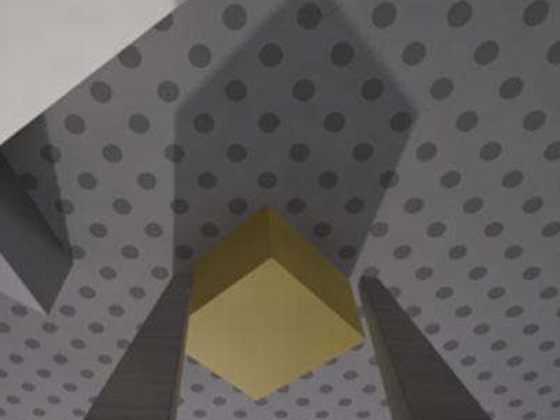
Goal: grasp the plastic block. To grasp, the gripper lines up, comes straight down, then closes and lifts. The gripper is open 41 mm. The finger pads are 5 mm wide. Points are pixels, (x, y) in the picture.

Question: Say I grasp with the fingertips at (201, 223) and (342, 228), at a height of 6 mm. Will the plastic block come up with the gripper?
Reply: No
